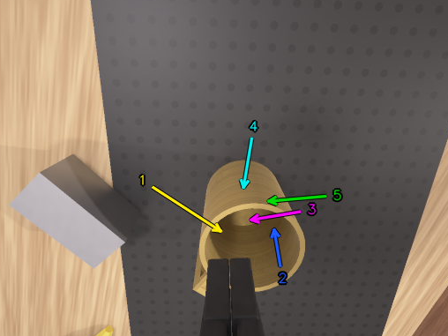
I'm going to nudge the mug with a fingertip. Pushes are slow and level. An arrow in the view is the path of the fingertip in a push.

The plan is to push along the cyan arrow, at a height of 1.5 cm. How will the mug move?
It slides along with almost no turn.
